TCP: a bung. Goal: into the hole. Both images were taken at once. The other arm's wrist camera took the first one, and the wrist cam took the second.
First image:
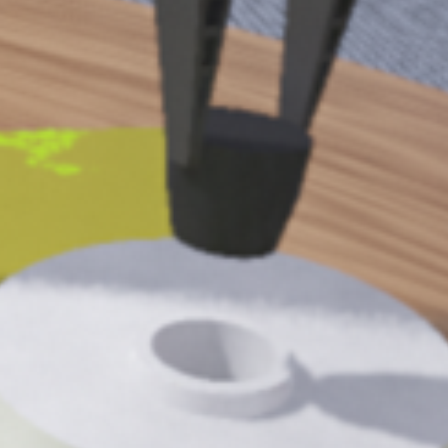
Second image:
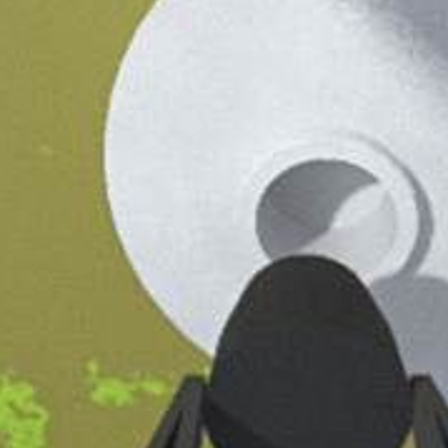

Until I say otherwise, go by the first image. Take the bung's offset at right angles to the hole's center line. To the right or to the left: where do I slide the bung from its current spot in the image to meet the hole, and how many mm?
To the right, 1.2 mm
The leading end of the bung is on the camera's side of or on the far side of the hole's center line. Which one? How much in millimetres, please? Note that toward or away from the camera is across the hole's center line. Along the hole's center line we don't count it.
camera's side, 4.0 mm
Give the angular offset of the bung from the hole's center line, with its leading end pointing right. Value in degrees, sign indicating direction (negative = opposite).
-2
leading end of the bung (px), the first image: [224, 237]
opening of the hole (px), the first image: [213, 349]
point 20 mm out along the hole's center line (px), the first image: [223, 281]
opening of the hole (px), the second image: [325, 223]
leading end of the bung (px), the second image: [305, 313]
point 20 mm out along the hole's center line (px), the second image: [325, 268]
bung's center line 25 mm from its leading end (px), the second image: [307, 399]
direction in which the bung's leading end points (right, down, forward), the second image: [0.00, -0.32, 0.95]
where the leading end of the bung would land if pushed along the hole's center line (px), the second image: [309, 230]
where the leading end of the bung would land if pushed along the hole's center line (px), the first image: [208, 356]
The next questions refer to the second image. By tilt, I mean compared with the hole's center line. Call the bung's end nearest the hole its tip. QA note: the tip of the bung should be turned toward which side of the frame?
Right
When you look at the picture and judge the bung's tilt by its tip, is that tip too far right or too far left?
The tip is too far left.
